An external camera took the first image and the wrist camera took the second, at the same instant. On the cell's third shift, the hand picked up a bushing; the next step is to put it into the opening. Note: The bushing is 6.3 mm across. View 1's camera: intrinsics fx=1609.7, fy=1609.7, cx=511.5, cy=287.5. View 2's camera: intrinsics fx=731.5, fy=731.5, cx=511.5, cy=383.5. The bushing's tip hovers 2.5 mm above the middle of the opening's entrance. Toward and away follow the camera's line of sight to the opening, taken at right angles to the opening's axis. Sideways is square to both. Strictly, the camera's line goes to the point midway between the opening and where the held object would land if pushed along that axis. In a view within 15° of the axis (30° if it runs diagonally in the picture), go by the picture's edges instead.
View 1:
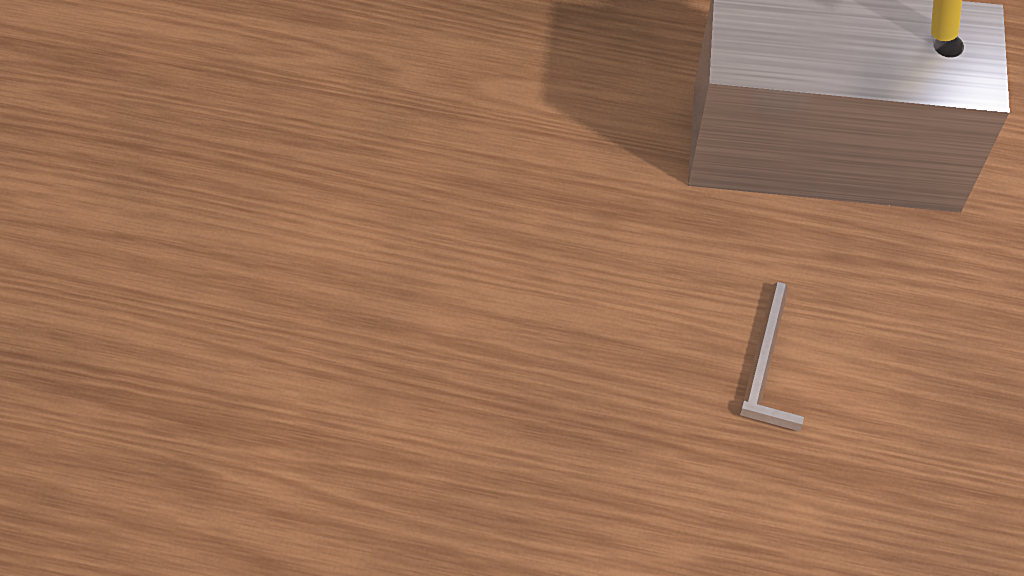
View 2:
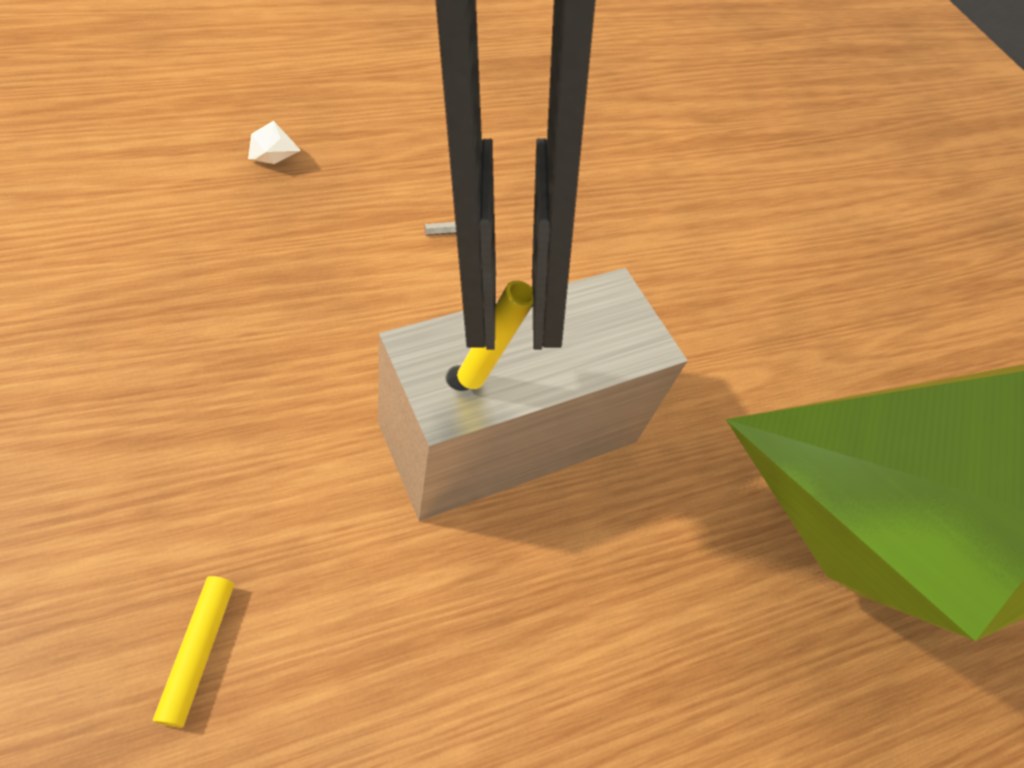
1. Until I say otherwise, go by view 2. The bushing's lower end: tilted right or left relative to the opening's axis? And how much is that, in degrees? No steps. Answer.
Left, 11°

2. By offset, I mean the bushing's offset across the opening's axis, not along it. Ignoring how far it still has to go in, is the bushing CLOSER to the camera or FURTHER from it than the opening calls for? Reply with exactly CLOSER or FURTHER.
CLOSER

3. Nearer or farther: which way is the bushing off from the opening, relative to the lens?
Nearer
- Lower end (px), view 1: [944, 31]
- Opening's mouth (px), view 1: [948, 45]
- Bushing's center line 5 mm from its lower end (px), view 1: [946, 15]
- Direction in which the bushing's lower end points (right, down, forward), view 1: [0.15, 0.58, 0.80]
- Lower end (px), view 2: [471, 377]
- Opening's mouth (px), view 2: [461, 377]
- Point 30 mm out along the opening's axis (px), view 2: [476, 293]
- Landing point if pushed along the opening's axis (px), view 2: [469, 383]
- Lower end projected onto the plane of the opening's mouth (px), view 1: [942, 38]

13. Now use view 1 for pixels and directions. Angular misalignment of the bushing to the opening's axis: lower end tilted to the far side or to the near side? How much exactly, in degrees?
Near side, 2°
